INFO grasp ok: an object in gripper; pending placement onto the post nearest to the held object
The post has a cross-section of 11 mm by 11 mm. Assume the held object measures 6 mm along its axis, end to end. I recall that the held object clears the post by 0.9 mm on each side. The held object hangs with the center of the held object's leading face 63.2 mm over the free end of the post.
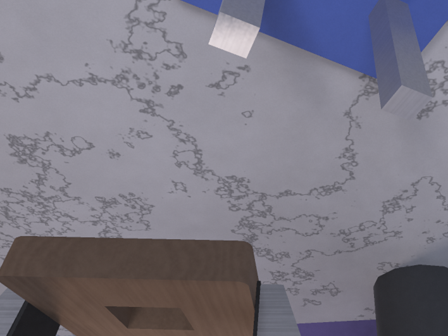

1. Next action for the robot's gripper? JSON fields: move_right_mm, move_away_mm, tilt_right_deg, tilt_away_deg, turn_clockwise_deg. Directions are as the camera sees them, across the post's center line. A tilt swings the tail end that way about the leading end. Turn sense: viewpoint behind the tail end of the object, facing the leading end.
{"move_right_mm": 1.6, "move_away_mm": -13.5, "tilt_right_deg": -2, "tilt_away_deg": -3, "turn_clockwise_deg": 24}
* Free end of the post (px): [233, 36]
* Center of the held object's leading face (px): [160, 283]
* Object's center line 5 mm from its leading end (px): [154, 310]
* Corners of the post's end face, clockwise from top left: [219, 11], [260, 27], [246, 58], [208, 44]
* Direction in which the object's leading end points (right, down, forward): [0.03, -0.76, 0.65]
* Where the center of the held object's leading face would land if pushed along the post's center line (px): [218, 71]
